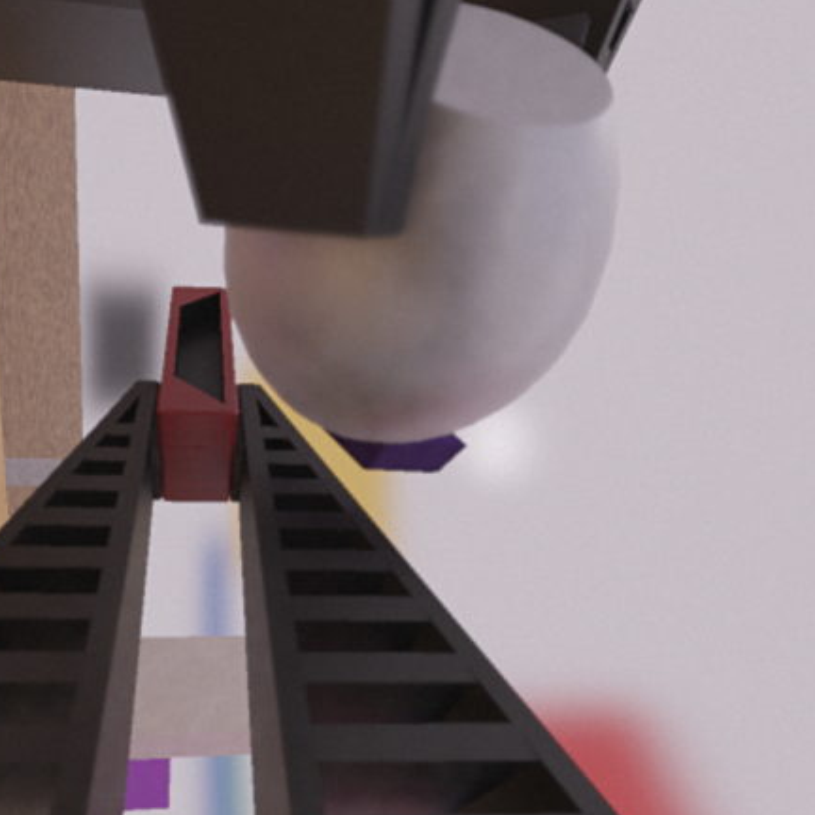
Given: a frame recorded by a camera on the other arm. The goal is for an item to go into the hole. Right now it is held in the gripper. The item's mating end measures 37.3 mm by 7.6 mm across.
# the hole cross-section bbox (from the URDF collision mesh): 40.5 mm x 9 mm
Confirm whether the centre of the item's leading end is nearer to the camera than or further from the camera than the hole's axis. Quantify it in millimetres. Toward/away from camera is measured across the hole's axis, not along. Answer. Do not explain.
Nearer, 22 mm

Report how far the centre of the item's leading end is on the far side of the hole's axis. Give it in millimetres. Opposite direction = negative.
-22

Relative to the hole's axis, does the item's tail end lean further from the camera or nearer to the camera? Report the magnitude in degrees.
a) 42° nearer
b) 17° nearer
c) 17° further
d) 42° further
b

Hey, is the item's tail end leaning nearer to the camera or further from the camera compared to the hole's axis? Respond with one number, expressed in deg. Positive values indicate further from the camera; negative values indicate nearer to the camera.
-17

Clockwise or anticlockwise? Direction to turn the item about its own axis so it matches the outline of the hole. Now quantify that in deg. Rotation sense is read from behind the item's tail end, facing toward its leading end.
Clockwise, 38°

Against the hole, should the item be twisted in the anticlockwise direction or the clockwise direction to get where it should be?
clockwise
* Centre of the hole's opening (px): [199, 338]
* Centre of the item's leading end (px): [323, 402]
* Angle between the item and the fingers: 34°
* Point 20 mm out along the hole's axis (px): [202, 237]
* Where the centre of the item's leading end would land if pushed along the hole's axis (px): [317, 426]
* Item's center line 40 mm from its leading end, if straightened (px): [404, 86]
